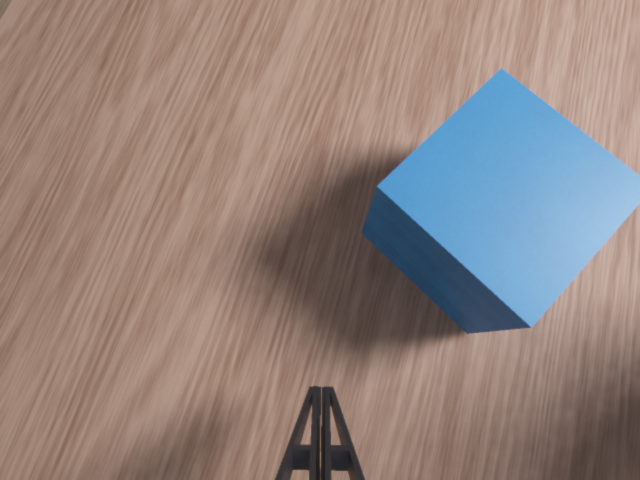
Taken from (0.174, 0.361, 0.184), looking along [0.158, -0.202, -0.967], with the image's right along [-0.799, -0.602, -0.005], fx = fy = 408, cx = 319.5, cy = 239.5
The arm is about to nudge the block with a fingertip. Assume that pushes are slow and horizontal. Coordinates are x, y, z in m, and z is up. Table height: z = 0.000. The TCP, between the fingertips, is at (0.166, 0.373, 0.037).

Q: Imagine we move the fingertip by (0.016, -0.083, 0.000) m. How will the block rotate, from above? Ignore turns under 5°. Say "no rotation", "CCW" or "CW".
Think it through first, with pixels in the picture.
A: The push goes from (321, 390) to (416, 182).
In the picture, it goes mostly up.
The center of mass is at (482, 213). Projected to the push's height, it's at (490, 206).
The push's line passes left of the center of mass.
Pushing up, left of the center of mass, turns it clockwise.
Answer: CW

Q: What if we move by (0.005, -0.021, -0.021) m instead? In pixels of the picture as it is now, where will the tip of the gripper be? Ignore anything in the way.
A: (342, 333)
